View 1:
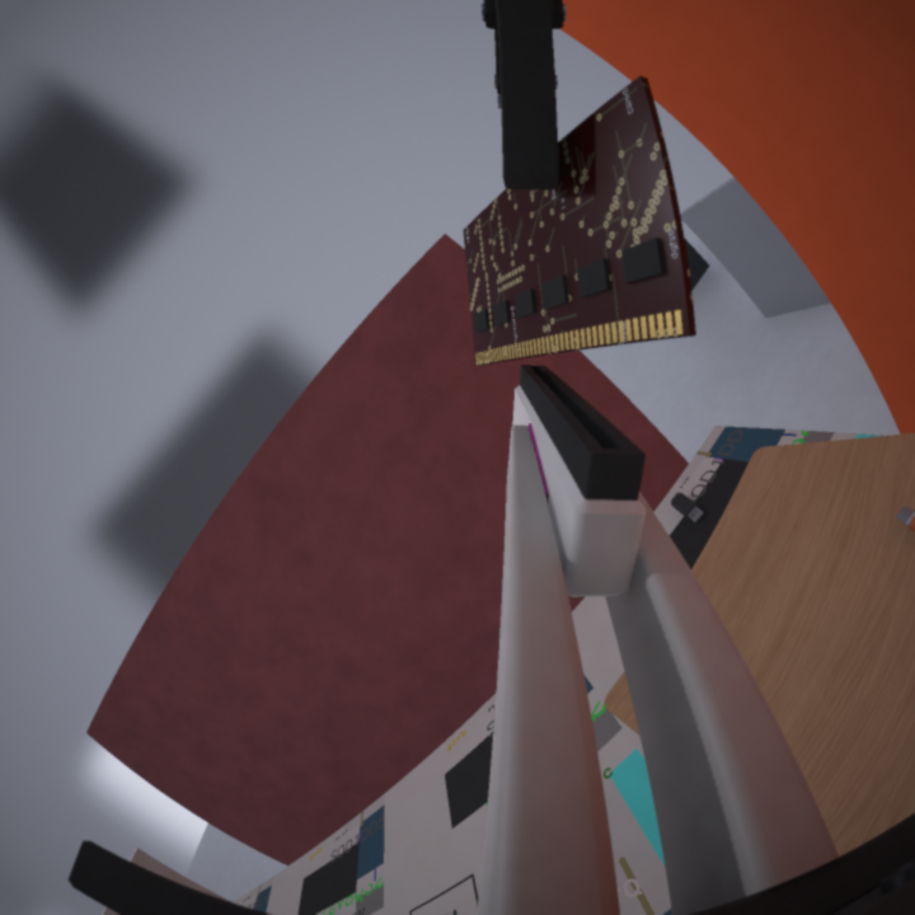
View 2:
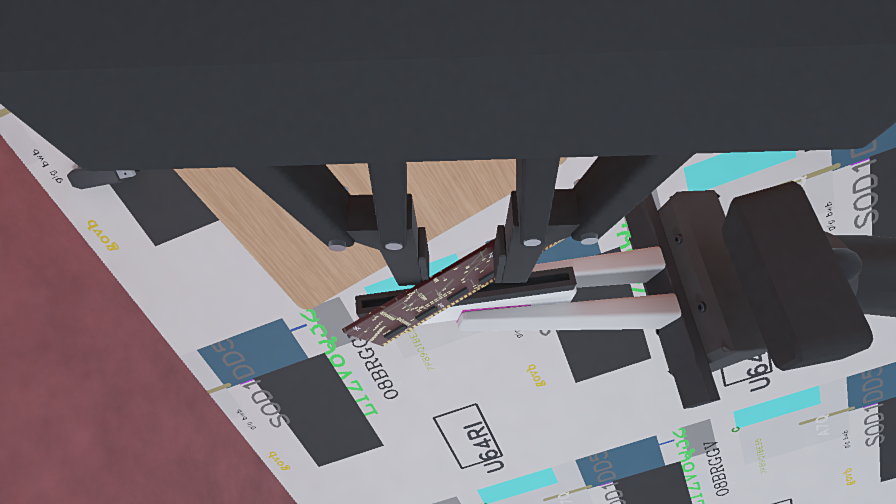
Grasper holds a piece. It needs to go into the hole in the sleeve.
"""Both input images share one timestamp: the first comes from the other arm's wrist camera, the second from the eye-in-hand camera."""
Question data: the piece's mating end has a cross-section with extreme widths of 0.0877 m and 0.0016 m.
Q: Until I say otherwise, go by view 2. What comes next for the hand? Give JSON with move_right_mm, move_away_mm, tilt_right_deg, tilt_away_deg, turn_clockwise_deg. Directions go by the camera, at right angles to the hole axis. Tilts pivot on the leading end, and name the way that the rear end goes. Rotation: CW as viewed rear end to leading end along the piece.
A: {"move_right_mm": -3.4, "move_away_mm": 3.2, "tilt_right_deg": 8, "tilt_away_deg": 9, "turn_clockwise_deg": 21}

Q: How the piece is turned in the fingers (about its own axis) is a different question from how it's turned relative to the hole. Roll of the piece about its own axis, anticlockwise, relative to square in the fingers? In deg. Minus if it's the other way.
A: +27.8

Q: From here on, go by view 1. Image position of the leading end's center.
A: (547, 354)

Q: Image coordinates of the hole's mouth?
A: (558, 390)

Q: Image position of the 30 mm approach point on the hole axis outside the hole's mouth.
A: (566, 263)

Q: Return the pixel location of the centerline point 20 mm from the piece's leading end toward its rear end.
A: (539, 269)

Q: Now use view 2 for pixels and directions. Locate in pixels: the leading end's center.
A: (474, 290)

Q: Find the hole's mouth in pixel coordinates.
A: (465, 290)

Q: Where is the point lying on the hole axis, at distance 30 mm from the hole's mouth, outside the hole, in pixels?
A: (466, 262)

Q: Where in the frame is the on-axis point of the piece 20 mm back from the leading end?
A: (467, 279)

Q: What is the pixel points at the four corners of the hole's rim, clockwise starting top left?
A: (362, 300), (567, 272), (569, 279), (362, 308)

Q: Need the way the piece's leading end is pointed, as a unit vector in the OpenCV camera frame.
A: [0.17, 0.27, 0.95]

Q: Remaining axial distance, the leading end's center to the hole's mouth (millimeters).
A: 9 mm

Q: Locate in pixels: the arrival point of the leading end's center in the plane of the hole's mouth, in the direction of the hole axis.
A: (473, 297)

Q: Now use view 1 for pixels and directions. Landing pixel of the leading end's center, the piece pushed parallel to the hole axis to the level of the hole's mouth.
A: (545, 392)

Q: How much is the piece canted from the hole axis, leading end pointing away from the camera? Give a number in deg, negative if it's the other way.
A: -8.1
